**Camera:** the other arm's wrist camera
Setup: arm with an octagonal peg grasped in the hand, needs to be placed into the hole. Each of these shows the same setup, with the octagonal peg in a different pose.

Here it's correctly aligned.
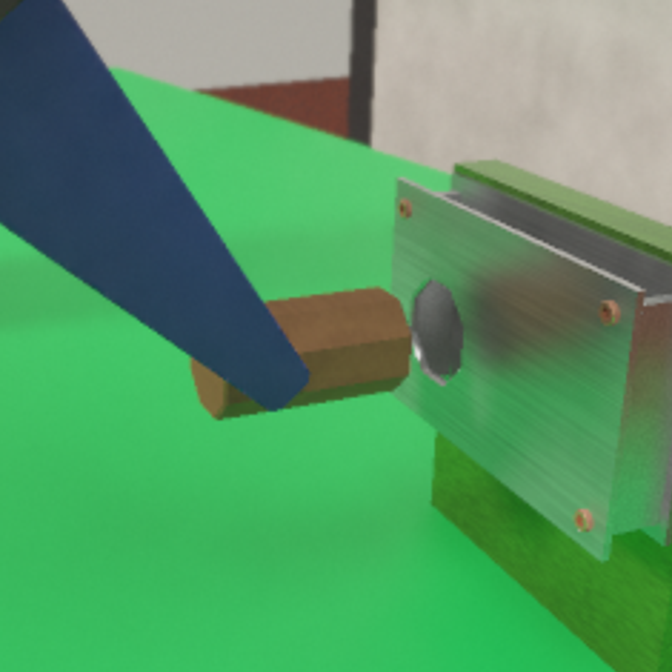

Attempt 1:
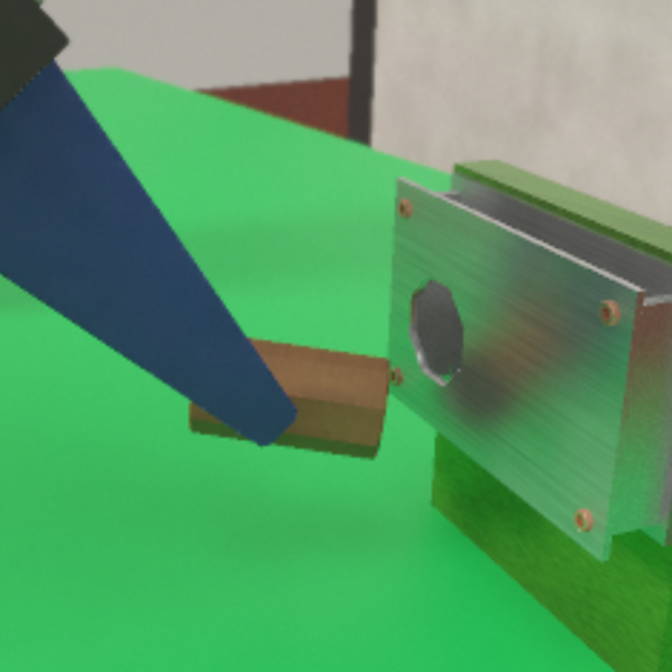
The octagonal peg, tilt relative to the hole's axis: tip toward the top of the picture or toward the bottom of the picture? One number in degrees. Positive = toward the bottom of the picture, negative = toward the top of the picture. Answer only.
18
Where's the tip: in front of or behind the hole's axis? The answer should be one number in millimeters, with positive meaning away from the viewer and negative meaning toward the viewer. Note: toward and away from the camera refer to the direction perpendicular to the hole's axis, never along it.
8
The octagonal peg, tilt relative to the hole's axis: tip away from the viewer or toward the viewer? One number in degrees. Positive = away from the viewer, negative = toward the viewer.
-23
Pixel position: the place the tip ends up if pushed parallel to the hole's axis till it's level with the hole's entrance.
(429, 401)
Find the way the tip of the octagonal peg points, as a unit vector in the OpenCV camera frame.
[0.99, 0.15, -0.02]
